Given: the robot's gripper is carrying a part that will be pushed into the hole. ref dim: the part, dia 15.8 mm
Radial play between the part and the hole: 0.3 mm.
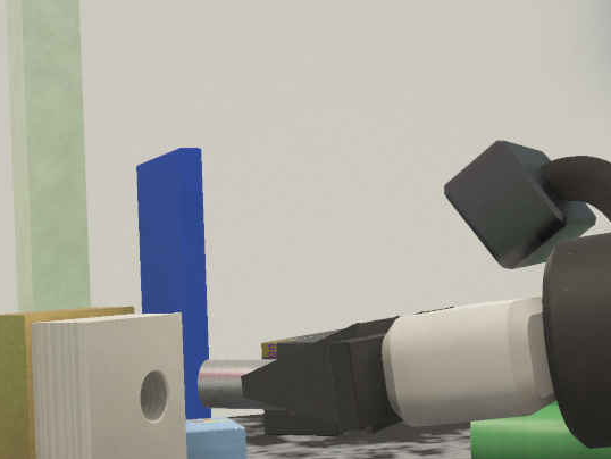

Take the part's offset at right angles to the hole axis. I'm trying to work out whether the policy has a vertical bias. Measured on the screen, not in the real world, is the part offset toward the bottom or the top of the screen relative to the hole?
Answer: Top
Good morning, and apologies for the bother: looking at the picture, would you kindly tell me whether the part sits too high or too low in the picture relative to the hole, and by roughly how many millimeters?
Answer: Too high, by 4.3 mm
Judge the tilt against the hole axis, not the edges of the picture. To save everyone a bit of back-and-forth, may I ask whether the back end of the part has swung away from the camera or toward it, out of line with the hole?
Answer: Away
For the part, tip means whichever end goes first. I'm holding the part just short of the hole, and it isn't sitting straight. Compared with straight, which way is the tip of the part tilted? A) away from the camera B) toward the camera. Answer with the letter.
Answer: B
